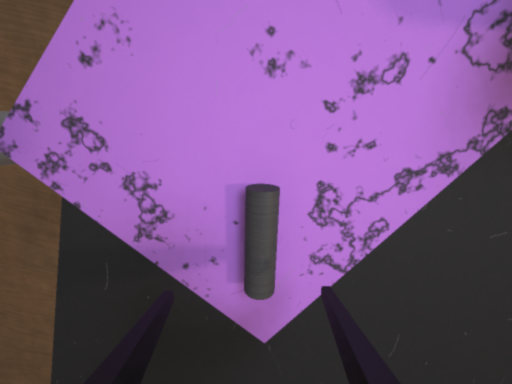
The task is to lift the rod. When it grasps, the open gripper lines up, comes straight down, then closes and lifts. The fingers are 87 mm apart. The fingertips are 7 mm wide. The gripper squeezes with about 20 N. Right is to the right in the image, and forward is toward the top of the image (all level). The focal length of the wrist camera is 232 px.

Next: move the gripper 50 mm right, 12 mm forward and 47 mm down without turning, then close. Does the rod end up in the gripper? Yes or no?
No

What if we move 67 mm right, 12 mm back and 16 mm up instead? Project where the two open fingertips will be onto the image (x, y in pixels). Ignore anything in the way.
(290, 335) and (454, 331)

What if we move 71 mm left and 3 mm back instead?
(56, 298) and (200, 294)

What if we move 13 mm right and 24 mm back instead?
(198, 327) and (340, 324)

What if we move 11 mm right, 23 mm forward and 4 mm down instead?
(191, 255) and (341, 251)

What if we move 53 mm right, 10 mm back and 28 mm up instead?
(264, 352) and (446, 349)
